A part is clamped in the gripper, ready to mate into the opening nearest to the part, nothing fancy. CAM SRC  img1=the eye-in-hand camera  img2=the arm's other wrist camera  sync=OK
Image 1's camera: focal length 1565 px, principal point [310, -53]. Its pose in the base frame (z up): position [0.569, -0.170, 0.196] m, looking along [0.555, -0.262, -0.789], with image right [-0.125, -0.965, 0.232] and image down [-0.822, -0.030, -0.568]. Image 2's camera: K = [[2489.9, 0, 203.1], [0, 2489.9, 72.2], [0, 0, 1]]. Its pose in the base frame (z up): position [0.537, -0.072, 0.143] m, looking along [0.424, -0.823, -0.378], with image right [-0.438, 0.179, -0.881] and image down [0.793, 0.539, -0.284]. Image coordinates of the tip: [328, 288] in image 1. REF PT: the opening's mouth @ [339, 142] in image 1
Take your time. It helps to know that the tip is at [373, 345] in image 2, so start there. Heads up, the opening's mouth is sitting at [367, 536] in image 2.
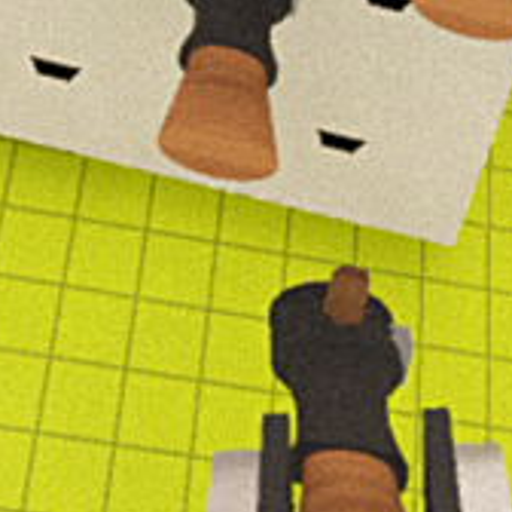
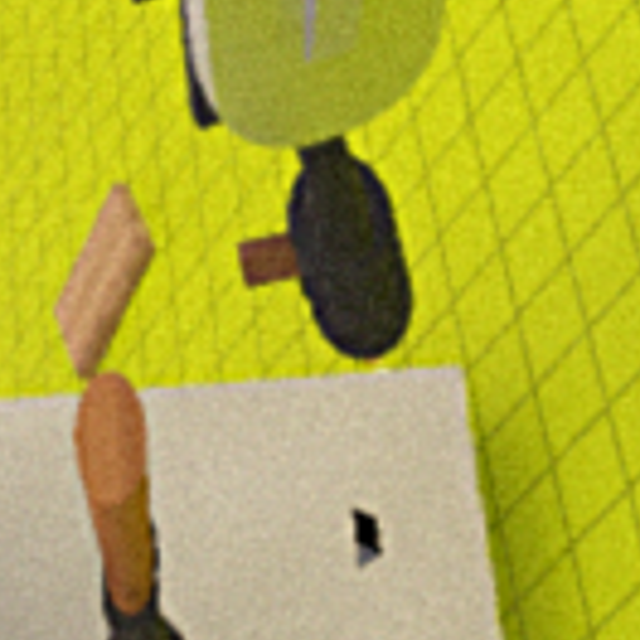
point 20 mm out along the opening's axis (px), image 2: [366, 401]

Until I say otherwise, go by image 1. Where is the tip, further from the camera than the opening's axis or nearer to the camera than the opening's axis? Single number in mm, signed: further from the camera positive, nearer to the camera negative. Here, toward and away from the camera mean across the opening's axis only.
0

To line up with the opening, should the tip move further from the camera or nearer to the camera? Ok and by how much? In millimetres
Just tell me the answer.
0 mm

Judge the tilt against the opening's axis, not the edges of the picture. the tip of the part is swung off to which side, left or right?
left
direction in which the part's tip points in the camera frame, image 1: [-0.04, -0.24, 0.97]
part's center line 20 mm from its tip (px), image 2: [330, 180]

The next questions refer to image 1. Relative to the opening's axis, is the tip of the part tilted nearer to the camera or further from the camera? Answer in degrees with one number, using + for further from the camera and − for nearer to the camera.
8

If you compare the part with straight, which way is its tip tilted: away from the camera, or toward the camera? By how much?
Away from the camera, 8 degrees
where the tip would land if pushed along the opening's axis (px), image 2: [375, 551]
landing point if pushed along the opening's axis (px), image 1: [326, 143]
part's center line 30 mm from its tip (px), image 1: [347, 455]
